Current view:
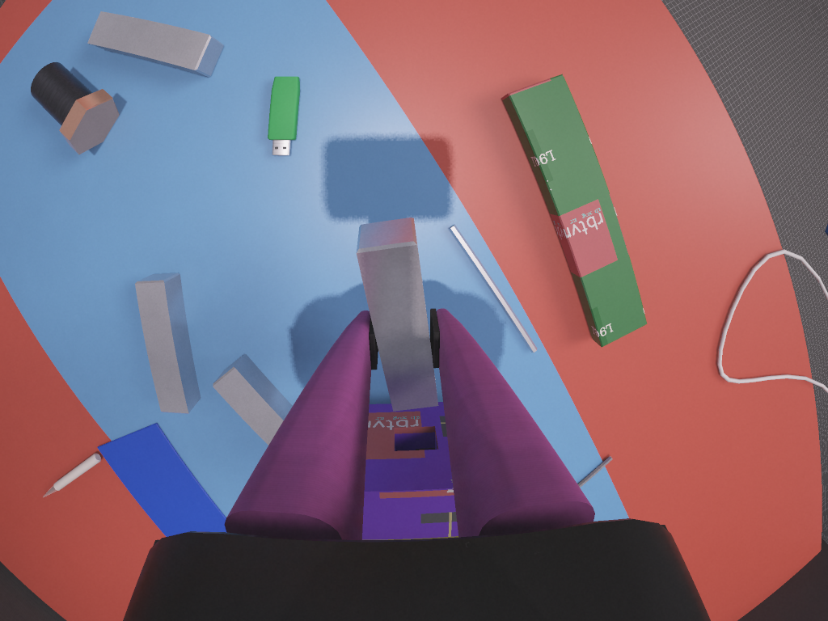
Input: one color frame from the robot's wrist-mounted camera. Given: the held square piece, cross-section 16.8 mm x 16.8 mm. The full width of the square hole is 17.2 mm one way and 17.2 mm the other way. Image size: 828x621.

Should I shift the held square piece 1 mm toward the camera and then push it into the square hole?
Not yet. That move goes the wrong way. Tilt the held square piece's tail end 6.0° right and 20.6° away from the camera, pivoting on its leading end. Move the held square piece 1 mm away from the camera. Then slide it straight in.
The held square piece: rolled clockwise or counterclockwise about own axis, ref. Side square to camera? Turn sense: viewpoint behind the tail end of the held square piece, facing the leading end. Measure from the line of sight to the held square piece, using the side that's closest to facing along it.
clockwise
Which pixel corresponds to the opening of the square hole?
[415, 438]
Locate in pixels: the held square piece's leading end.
[414, 393]
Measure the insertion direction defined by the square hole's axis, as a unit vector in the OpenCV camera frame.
[0.02, 0.96, 0.29]
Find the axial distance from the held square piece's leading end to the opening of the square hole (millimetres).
21 mm
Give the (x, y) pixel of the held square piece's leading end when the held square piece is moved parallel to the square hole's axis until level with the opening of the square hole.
[415, 439]
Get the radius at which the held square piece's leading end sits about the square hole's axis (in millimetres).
1 mm
